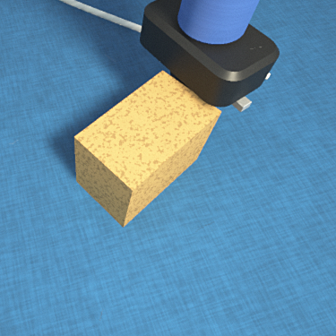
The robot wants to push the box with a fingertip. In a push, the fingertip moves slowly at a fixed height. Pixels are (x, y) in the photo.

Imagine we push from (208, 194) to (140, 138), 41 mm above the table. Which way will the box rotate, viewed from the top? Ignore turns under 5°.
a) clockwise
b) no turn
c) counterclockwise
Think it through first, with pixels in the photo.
In the photo, it goes mostly left.
The center of mass is at (142, 149). Projected to the push's height, it's at (144, 142).
The push's line passes through the center of mass.
Pushing left, through the center of mass, slides it with almost no turn.
Answer: b
